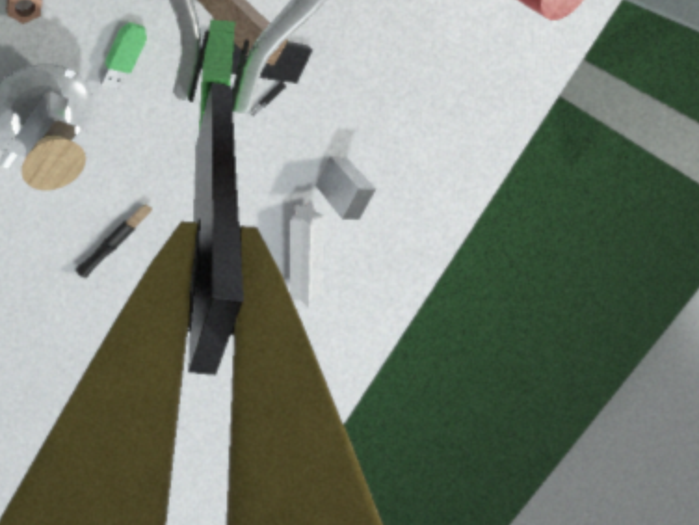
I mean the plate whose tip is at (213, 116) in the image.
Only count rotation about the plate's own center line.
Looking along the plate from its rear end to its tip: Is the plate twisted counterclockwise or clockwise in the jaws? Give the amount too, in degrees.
Clockwise, 9°
